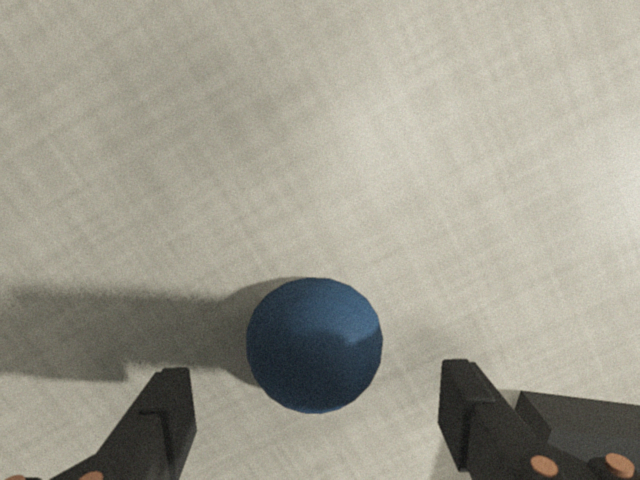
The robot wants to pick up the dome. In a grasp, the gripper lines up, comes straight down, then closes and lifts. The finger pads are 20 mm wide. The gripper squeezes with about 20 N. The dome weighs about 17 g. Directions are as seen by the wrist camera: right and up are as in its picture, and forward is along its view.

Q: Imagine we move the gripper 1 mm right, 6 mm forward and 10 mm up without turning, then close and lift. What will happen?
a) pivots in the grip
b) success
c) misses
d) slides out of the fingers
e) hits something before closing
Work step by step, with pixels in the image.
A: Open fingertips: (202, 359) and (436, 352)
Their height above the table: 14 mm
Way in: clear.
The fingers overlap it by 10 mm from their tips.
They meet a corner or a slope.
That's too steep for friction to hold.
Answer: d

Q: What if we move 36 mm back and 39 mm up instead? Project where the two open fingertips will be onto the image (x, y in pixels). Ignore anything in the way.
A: (140, 283) and (488, 274)
